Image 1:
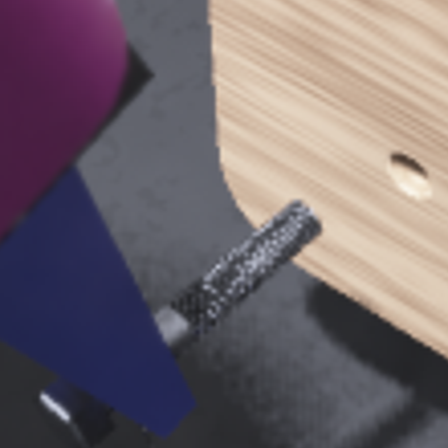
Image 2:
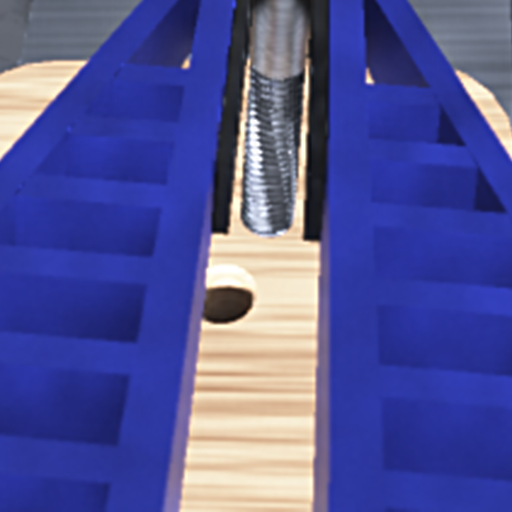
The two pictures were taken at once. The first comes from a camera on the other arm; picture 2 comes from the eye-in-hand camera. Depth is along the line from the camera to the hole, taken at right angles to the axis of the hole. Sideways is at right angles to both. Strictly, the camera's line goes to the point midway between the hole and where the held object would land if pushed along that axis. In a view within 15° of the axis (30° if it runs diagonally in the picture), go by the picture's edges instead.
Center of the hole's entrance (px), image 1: (408, 175)
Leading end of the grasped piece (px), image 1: (308, 216)
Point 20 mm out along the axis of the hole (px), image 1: (294, 291)
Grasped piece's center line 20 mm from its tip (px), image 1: (172, 331)
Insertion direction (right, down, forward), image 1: [0.62, -0.63, 0.47]
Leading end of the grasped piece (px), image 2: (267, 218)
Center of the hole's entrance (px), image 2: (223, 294)
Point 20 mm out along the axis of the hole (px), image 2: (199, 152)
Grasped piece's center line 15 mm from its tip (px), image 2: (275, 93)
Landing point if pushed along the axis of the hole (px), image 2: (277, 295)
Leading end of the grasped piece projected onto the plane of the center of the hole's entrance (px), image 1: (371, 152)

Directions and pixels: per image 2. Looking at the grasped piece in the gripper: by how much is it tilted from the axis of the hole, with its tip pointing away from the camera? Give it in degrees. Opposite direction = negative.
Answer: -4

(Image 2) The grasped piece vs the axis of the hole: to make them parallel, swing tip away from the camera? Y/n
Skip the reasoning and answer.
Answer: Yes

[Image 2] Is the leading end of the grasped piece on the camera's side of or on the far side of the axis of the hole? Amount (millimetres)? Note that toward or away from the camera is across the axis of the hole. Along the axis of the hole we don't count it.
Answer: 1 mm to the camera's side
